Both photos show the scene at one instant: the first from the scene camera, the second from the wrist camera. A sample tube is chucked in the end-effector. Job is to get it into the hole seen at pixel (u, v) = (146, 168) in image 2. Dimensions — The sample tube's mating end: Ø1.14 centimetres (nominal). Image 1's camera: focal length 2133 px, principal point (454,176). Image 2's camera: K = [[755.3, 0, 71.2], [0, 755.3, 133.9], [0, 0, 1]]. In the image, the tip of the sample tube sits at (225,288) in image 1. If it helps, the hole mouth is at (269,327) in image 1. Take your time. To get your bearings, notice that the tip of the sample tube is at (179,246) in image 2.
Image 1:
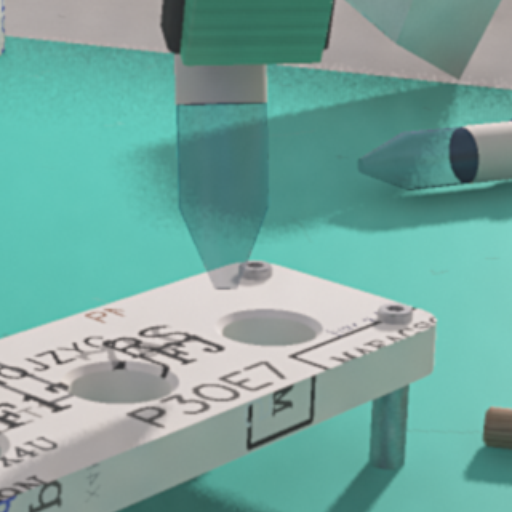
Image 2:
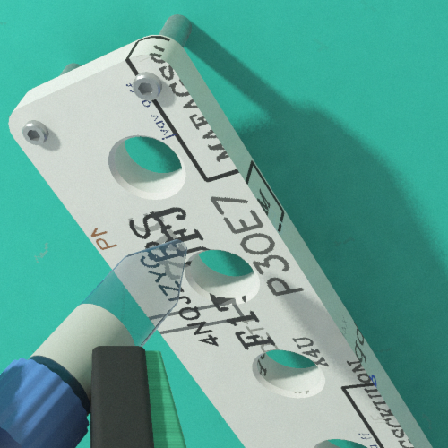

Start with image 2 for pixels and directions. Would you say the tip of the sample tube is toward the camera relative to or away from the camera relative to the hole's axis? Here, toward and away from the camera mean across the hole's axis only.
away

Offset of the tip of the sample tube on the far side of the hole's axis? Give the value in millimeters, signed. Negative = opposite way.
5.9

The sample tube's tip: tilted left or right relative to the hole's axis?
right

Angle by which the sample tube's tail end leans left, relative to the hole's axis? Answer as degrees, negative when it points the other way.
16

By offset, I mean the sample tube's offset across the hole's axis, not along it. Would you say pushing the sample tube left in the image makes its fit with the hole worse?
No

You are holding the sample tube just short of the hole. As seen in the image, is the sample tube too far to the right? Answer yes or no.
Yes
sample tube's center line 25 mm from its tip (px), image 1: (221,90)
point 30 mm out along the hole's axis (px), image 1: (277,107)
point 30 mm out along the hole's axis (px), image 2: (91,288)
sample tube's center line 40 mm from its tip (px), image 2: (35,412)
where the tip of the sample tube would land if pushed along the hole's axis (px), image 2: (191,213)
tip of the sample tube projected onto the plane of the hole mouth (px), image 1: (223,354)

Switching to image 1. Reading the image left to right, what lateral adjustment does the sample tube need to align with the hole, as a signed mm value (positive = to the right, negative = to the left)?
+5.7 mm
